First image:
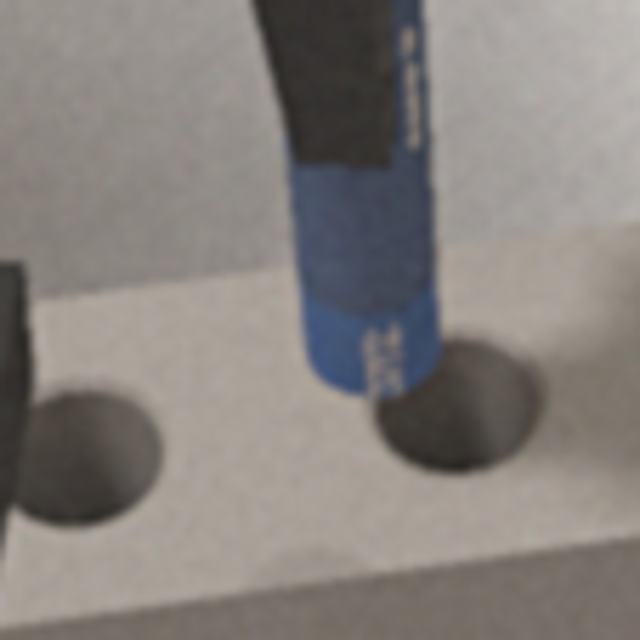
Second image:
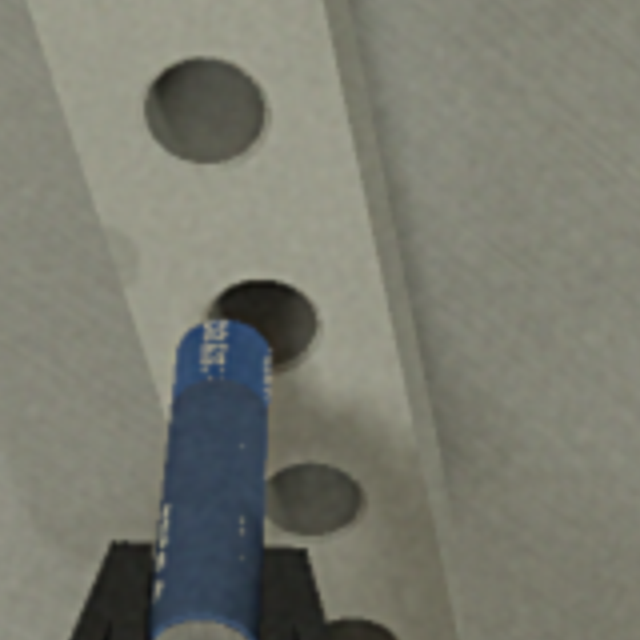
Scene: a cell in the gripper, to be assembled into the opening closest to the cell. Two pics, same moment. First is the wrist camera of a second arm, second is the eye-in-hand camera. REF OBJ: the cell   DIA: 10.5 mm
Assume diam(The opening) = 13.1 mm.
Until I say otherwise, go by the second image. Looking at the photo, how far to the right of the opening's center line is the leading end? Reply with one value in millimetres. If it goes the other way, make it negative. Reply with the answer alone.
-4
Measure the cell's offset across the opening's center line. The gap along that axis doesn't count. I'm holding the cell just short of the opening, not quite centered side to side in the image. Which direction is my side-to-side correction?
Rightward.
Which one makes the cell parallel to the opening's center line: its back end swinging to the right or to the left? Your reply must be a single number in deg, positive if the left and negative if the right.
0
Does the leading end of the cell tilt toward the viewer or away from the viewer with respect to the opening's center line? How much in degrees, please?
0°
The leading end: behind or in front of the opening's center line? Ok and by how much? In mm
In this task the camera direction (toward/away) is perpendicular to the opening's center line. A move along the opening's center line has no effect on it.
5 mm in front
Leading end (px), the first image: (372, 344)
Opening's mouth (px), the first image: (456, 400)
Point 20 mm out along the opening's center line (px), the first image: (448, 242)
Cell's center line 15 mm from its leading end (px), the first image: (363, 220)
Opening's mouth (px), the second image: (262, 327)
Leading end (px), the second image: (223, 355)
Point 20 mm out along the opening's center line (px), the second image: (257, 439)
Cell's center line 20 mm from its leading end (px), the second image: (215, 477)
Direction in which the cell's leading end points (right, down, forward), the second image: [0.04, -0.65, 0.76]
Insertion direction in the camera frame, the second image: [0.04, -0.65, 0.76]
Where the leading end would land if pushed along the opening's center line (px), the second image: (228, 288)
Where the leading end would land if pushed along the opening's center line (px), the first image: (379, 439)
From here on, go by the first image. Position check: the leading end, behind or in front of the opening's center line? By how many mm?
3 mm in front
